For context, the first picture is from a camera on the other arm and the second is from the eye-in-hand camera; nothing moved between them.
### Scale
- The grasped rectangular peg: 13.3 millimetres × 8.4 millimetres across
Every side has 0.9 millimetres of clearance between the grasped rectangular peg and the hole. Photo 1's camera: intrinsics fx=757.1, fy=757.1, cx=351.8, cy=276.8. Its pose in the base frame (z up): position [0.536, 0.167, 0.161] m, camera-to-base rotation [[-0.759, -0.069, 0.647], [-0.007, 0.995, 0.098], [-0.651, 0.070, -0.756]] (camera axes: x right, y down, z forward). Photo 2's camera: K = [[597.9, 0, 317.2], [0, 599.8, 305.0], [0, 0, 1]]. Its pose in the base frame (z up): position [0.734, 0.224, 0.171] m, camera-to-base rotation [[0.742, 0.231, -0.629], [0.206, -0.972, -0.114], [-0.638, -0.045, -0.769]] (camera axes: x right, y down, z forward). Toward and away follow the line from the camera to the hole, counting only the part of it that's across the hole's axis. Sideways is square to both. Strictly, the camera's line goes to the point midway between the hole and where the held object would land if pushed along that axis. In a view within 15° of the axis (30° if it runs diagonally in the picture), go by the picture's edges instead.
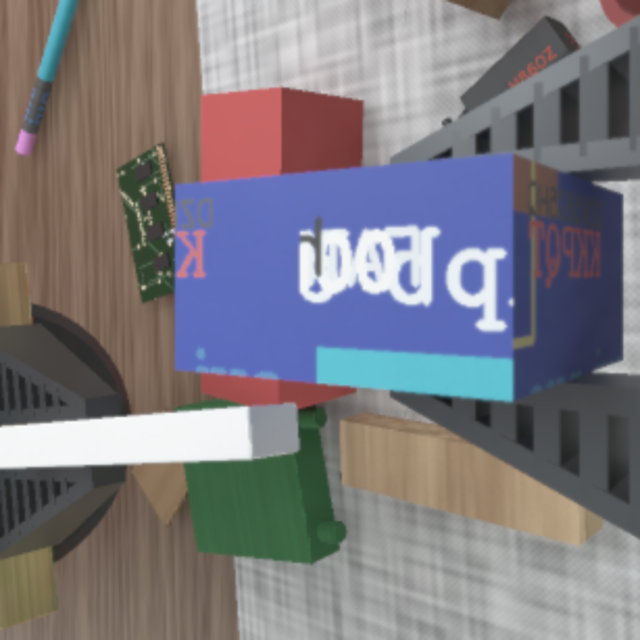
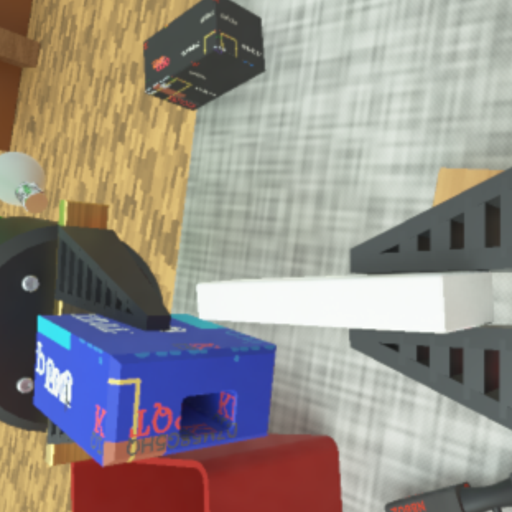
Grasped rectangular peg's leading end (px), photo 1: (275, 429)
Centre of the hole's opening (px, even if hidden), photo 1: (280, 257)
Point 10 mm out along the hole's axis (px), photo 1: (235, 257)
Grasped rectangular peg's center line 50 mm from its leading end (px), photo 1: (80, 441)
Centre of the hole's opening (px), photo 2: (209, 414)
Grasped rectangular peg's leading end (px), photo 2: (221, 298)
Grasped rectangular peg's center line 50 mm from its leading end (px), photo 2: (372, 299)
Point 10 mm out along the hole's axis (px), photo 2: (231, 426)
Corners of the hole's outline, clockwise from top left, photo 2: (183, 397), (236, 391), (232, 429), (180, 438)
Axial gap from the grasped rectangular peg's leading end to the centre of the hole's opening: 0.11 cm
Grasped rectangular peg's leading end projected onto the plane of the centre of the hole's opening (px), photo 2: (219, 298)
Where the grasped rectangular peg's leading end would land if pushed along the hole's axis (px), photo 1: (280, 430)
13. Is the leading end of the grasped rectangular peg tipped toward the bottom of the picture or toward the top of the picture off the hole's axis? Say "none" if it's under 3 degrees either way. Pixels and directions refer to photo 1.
Up
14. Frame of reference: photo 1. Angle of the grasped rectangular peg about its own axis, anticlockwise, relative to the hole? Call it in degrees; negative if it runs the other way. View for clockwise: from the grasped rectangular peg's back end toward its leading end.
6
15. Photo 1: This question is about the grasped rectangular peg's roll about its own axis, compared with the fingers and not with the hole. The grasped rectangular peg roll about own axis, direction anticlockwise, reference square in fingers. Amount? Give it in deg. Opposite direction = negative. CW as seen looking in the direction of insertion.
5
